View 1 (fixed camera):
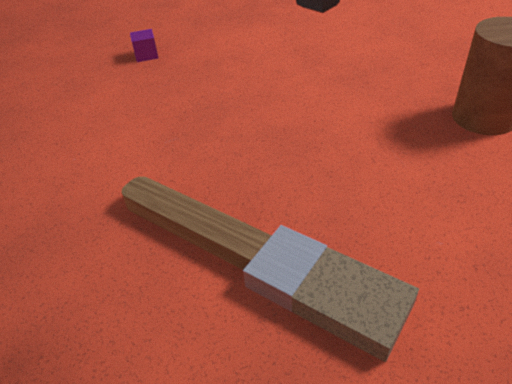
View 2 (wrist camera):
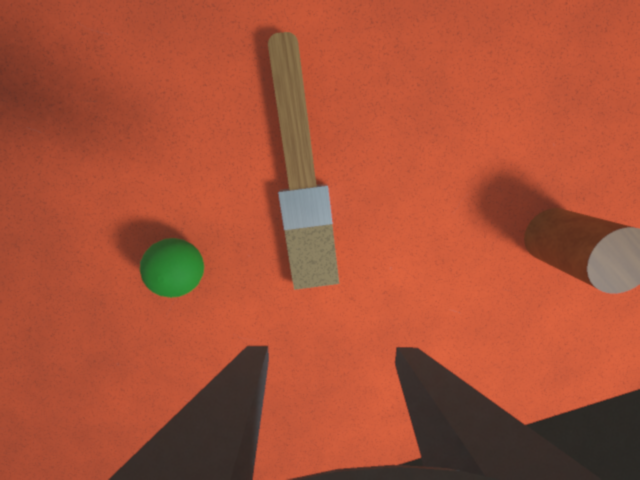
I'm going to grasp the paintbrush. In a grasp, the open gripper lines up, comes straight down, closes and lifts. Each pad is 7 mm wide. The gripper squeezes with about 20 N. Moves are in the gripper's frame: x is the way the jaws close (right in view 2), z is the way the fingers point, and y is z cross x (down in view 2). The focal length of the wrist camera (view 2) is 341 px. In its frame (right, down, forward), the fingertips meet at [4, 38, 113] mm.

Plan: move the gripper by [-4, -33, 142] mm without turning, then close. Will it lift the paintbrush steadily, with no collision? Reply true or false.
false

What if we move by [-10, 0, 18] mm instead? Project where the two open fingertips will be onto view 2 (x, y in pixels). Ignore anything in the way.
[245, 325] and [356, 326]

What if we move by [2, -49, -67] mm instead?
[210, 322] and [608, 327]

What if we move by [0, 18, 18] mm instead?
[273, 366] and [379, 367]

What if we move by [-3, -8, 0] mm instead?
[260, 331] and [389, 333]

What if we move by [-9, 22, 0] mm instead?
[241, 409] and [362, 409]

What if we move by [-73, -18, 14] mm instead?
[60, 281] and [184, 283]

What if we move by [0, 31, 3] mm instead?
[270, 424] and [385, 424]

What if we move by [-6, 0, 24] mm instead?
[261, 318] and [367, 319]
